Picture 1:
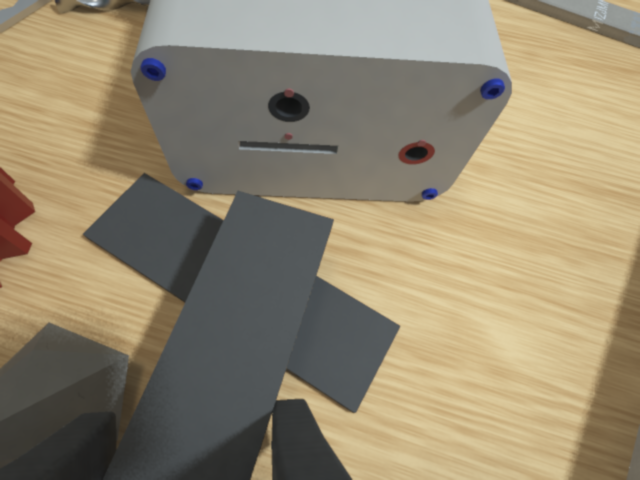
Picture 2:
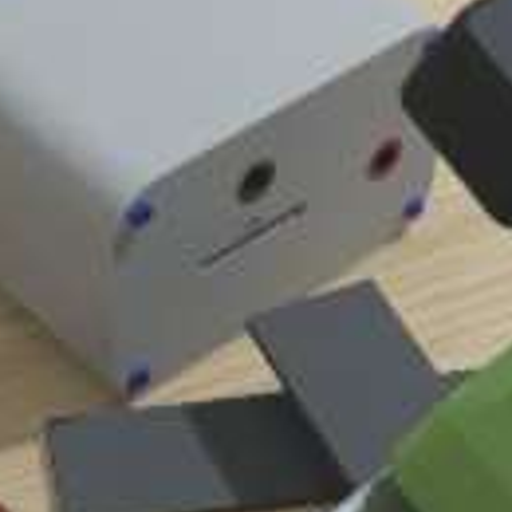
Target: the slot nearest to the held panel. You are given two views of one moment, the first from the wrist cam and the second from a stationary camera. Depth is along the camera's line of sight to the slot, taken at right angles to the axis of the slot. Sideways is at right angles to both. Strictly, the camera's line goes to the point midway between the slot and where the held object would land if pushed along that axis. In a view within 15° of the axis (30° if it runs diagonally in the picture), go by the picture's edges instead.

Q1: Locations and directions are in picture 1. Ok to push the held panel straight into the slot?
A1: Not yet. Tilt the held panel's tail end 16.5° to the right, pivoting on its leading end. Shift the held panel 4.4 mm nearer to the camera. Then push it straight in.

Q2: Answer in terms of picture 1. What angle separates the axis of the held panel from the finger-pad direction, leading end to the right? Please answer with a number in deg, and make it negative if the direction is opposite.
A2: +20.9

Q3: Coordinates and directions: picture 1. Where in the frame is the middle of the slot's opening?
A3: (288, 147)

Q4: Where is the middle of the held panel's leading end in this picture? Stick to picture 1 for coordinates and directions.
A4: (285, 207)

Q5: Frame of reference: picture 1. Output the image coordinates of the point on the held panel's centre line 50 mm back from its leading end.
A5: (202, 418)

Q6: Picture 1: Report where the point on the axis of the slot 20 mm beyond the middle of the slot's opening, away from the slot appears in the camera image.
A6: (285, 216)

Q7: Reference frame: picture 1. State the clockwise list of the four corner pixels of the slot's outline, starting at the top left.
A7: (237, 140), (338, 145), (336, 153), (239, 149)

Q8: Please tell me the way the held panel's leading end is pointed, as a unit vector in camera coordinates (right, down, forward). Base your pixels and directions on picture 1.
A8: [0.29, -0.85, 0.43]

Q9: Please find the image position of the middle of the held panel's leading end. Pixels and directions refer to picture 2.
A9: (308, 302)

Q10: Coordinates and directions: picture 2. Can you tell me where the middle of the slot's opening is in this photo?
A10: (253, 238)

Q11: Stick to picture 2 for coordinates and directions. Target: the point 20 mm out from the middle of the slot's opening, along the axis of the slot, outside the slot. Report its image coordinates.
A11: (329, 299)

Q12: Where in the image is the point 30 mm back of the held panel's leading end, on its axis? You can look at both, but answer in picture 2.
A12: (387, 418)

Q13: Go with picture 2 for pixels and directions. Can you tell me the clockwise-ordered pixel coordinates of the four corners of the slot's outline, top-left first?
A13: (200, 263), (304, 201), (303, 214), (199, 276)

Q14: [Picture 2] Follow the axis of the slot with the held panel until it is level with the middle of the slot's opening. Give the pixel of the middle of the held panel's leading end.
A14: (251, 256)

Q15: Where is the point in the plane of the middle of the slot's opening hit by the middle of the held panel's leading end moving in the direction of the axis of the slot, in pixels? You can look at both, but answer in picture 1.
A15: (287, 158)

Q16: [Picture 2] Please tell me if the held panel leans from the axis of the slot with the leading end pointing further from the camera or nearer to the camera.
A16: Further

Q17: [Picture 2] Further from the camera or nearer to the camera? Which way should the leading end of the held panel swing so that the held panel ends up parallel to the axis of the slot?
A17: Nearer
